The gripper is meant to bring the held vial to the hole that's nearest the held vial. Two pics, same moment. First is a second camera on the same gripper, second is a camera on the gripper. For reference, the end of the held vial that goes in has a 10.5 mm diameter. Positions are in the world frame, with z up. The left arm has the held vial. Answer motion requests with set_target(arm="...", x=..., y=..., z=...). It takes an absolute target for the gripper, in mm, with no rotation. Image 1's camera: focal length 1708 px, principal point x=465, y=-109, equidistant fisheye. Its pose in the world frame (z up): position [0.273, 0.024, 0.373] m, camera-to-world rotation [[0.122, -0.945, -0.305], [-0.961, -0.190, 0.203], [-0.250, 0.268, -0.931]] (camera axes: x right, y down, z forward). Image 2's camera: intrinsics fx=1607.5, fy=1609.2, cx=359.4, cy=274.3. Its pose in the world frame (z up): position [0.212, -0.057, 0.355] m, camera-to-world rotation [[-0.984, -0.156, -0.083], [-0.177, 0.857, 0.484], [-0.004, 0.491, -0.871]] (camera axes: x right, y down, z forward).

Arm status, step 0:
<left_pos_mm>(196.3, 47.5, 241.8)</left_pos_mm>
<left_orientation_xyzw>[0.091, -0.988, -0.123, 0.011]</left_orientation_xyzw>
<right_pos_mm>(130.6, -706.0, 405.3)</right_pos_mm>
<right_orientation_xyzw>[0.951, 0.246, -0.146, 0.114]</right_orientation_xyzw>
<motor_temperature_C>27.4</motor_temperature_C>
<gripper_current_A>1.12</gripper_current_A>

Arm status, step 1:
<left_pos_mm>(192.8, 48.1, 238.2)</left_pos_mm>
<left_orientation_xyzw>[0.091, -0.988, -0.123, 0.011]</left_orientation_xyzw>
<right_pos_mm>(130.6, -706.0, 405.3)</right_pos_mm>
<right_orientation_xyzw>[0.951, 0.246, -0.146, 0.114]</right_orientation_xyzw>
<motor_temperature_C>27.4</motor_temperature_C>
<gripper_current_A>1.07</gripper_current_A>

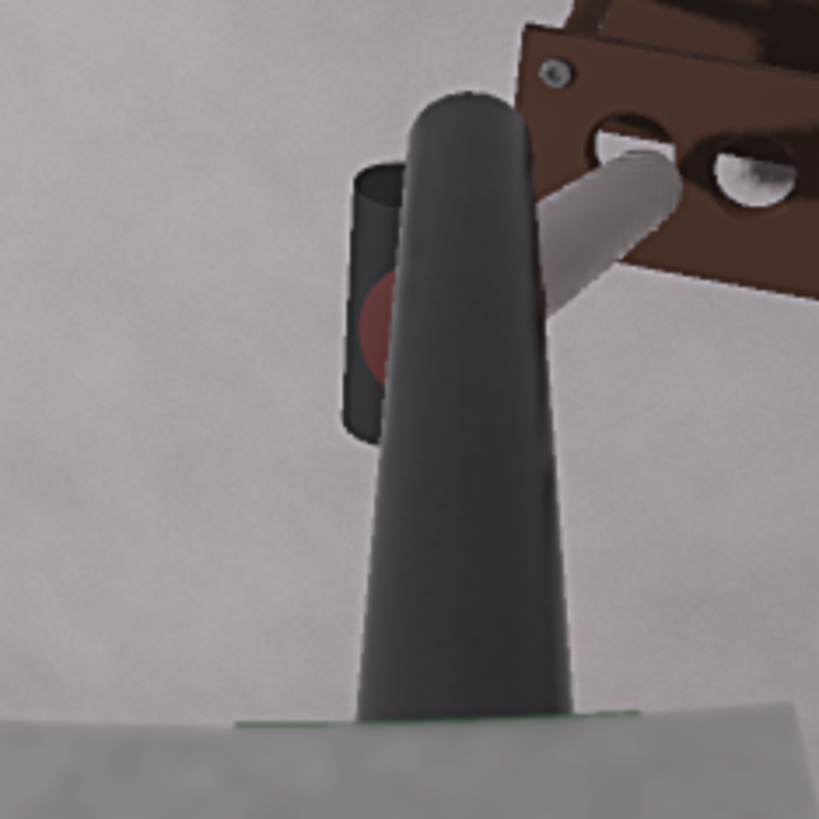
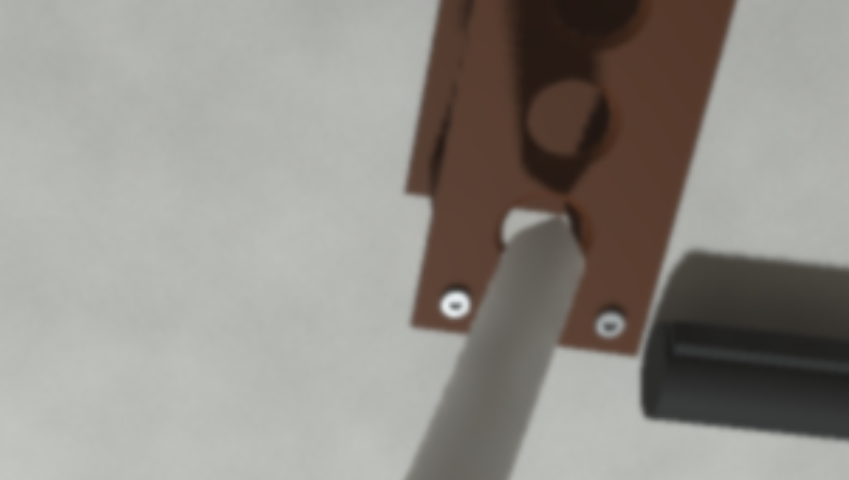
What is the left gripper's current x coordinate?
192.8
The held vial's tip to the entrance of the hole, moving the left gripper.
set_target(arm="left", x=193.3, y=52.3, z=233.8)
